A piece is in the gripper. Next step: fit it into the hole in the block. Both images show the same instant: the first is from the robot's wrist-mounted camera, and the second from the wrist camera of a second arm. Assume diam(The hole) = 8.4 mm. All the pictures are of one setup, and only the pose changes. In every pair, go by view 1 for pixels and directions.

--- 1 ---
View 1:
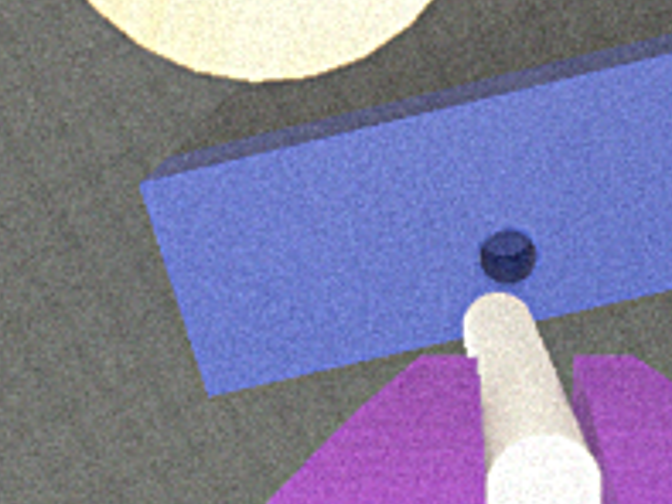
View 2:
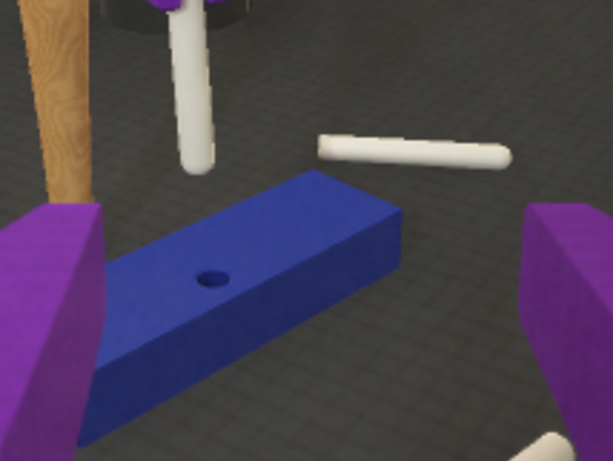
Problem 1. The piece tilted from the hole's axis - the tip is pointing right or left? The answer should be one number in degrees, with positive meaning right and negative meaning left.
-2
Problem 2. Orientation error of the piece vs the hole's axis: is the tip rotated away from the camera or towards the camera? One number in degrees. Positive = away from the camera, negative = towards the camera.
8

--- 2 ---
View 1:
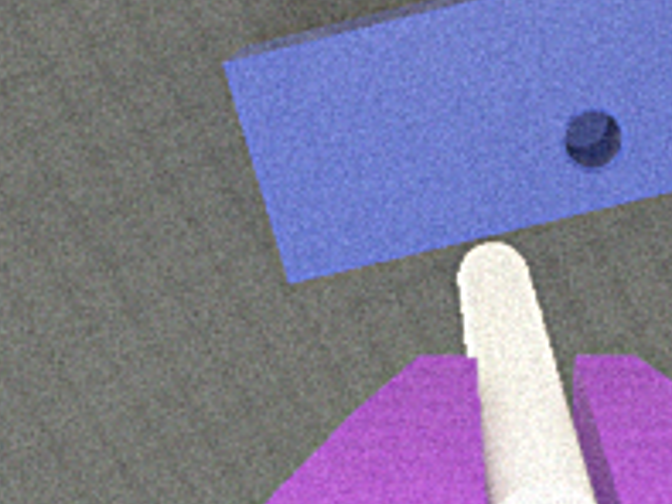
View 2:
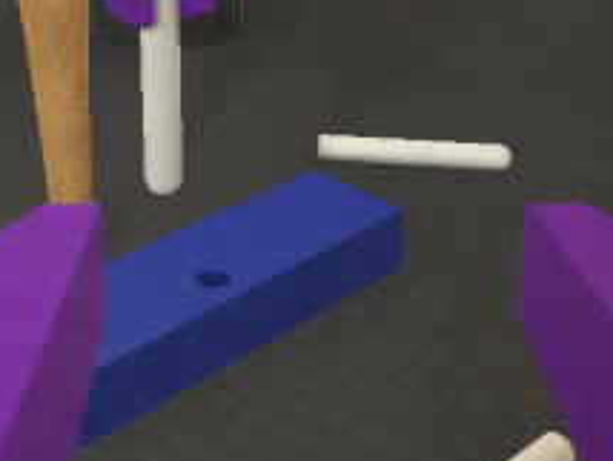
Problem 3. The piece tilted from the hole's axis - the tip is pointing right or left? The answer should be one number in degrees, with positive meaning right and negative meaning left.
-1
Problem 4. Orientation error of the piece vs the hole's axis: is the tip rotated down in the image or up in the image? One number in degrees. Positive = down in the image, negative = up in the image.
-1

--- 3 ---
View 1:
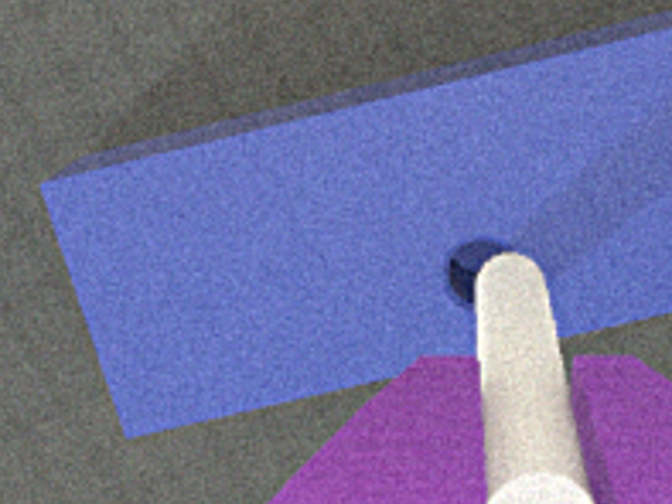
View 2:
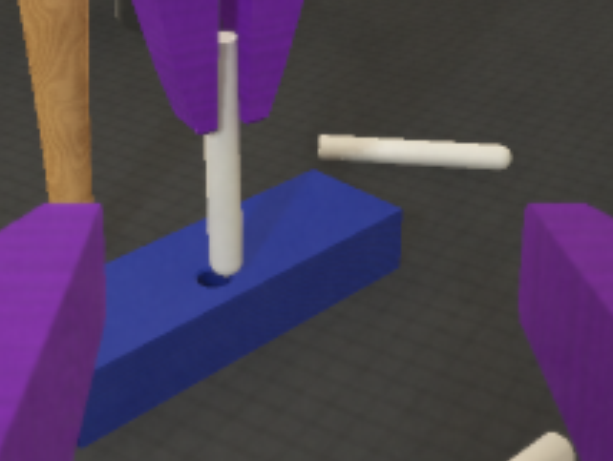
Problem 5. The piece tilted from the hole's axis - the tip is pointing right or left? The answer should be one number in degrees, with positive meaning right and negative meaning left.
0
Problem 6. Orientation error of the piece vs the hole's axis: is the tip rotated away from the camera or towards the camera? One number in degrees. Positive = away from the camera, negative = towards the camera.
0

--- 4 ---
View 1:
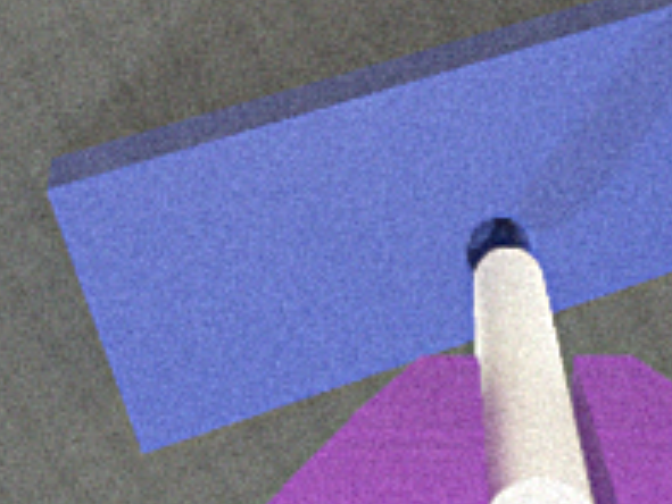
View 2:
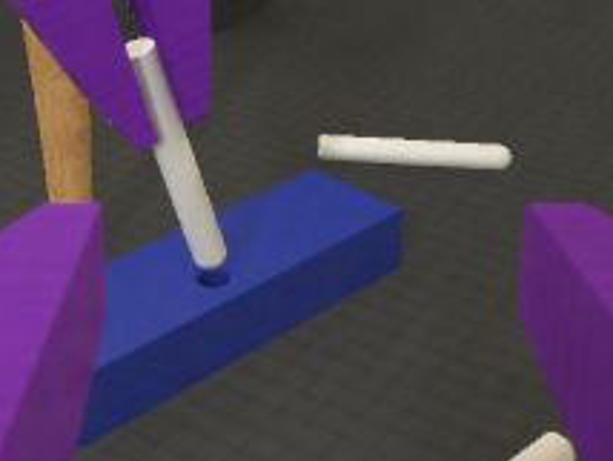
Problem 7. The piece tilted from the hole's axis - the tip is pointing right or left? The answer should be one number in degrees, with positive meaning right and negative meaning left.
16
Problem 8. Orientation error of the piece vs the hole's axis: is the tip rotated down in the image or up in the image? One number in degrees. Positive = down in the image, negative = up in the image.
-1

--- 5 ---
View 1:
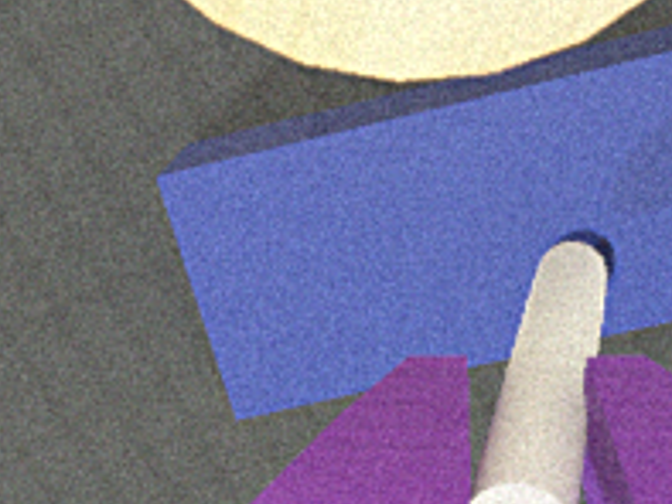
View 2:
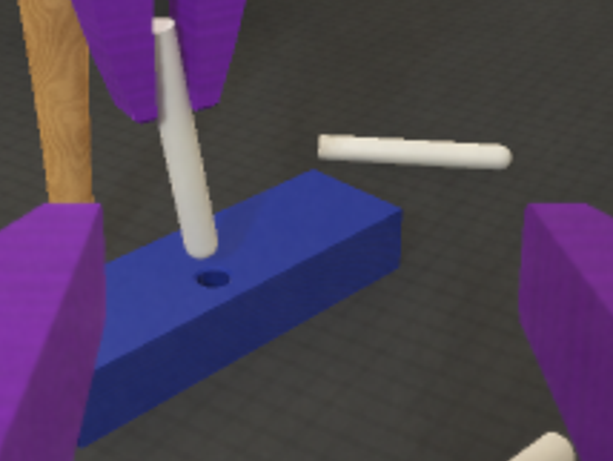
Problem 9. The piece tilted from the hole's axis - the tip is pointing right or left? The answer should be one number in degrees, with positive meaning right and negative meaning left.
9
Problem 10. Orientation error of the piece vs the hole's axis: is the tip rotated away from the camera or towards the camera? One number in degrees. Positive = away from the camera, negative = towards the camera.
3

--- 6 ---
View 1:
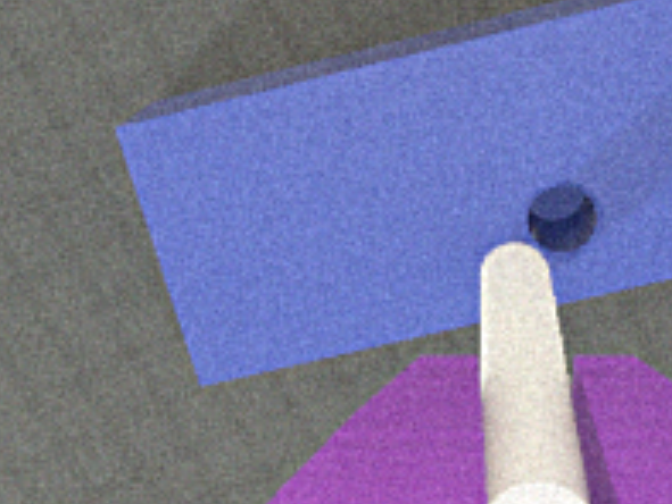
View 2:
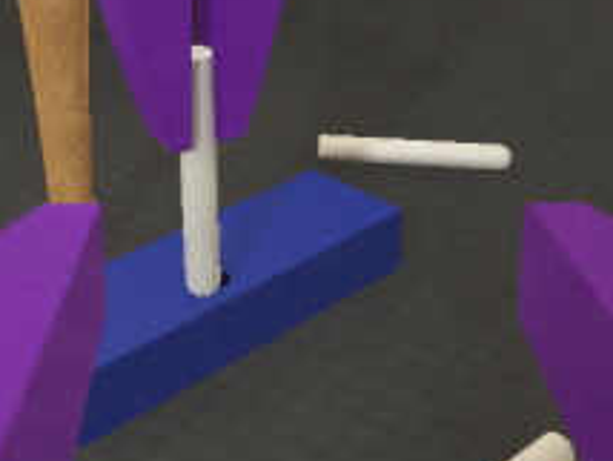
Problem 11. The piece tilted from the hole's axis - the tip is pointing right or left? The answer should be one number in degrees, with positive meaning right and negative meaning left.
1
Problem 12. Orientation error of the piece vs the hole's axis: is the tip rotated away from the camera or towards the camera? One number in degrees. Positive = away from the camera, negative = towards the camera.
0
